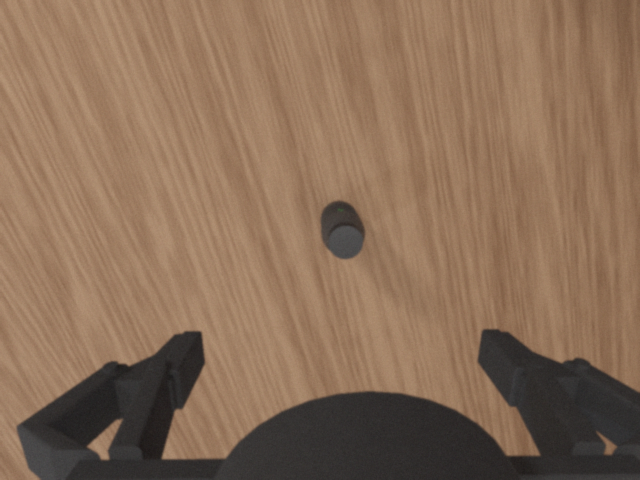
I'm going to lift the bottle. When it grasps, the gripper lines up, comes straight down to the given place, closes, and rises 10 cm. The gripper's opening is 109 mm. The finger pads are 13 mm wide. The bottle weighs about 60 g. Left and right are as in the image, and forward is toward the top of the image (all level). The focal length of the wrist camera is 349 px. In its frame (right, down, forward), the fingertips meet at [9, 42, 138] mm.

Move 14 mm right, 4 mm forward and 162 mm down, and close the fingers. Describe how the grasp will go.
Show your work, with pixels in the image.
Open fingertips: [279, 231] and [409, 230]
Their height above the table: 69 mm
Way in: clear.
The fingers overlap it by 16 mm from their tips.
Width at the pads: 27 mm
Once gripped, the pads press on it head-on.
Weight: about 60 g
Center of mass: [341, 228], 5 mm horizontally from the middle of where it's gripped
The pads can hold that.
Answer: It's held firmly, and lifts cleanly.

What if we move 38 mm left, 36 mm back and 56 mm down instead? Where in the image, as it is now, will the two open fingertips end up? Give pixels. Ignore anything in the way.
[174, 346] and [362, 344]

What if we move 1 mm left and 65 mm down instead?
[237, 281] and [427, 281]

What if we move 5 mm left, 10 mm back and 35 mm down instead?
[216, 324] and [435, 322]

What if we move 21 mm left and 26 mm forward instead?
[139, 286] and [431, 285]

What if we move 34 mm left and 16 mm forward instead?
[109, 310] and [395, 308]

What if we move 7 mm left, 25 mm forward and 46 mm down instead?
[213, 250] and [430, 249]

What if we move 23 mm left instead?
[145, 347] and [421, 346]

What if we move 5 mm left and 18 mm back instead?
[196, 385] and [462, 383]
